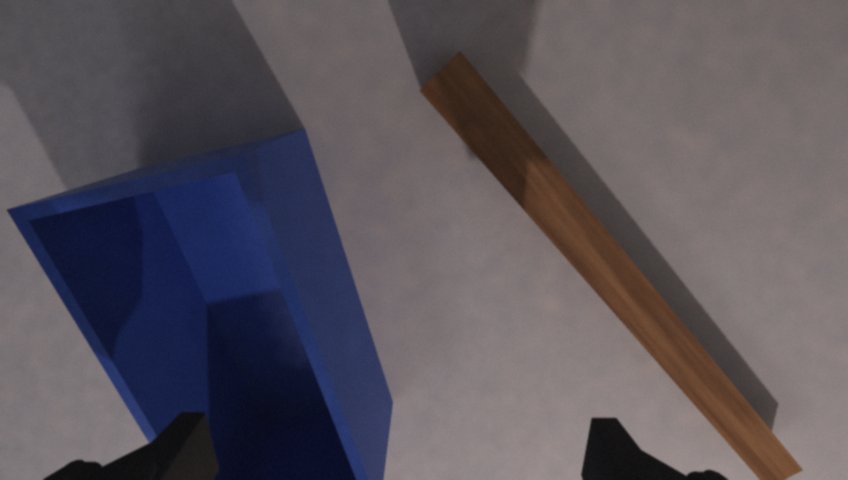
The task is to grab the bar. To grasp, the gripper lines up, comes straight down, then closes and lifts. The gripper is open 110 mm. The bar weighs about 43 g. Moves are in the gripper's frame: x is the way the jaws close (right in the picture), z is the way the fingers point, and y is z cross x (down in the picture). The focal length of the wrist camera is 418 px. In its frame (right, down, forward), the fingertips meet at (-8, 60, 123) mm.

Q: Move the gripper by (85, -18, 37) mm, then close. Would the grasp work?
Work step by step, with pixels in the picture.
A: Open fingertips: (489, 324) and (801, 327)
Their height above the table: 27 mm
Way in: clear.
Between the pads: nothing. They close 8 mm short of it.
Answer: No.

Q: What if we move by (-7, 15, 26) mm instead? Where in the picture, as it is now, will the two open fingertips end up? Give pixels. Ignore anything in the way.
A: (235, 415) and (535, 419)

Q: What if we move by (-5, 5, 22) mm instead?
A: (232, 401) and (547, 406)

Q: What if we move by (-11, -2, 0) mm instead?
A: (174, 435) and (548, 441)

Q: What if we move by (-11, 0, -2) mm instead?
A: (171, 447) and (548, 452)
